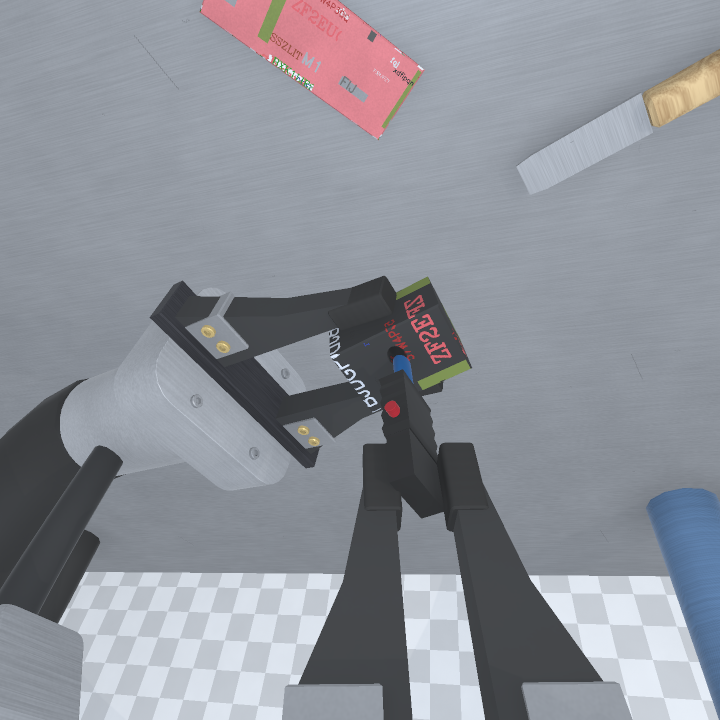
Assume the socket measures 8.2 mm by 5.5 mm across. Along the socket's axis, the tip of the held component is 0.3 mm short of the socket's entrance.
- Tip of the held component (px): [401, 363]
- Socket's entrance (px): [397, 356]
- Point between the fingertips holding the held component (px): [416, 455]
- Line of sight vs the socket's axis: 38 degrees
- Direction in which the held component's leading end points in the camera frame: [-0.01, -0.64, 0.77]
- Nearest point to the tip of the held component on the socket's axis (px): [397, 356]
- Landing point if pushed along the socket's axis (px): [401, 362]
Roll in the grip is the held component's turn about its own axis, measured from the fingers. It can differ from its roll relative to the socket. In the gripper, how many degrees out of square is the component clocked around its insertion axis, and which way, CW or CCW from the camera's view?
30° CCW
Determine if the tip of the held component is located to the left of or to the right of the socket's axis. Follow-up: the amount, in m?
Right, 0.0009 m
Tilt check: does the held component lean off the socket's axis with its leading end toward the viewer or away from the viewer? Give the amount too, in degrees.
Toward, 1 degree
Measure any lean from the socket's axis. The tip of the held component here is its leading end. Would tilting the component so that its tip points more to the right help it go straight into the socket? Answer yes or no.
no
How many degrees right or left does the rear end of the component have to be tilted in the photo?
4° right.
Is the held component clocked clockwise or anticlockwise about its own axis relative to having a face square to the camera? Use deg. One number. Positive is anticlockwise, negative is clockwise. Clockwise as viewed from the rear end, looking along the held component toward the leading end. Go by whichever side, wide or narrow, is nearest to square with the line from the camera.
21
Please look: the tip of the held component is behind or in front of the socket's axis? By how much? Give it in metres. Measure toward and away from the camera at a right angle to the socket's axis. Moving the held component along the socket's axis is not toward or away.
Behind, 0.0030 m
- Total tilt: 4 degrees
